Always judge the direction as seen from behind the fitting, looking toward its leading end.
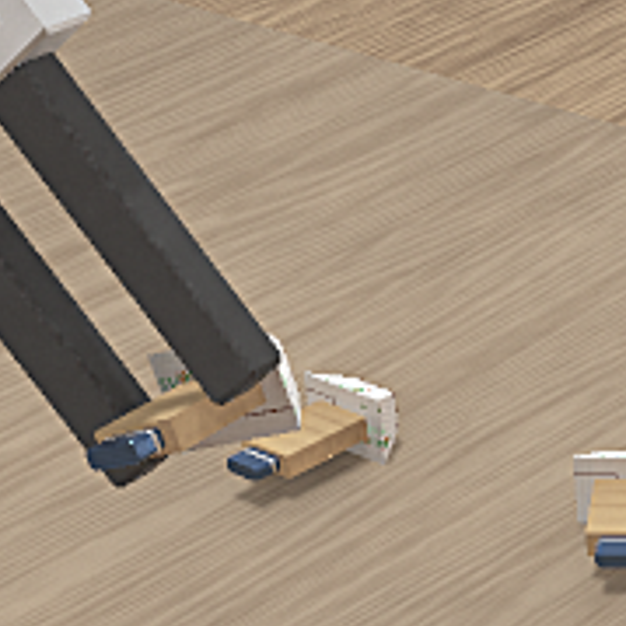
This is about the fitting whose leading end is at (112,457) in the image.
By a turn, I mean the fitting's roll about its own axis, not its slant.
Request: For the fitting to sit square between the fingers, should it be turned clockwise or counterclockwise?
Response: clockwise
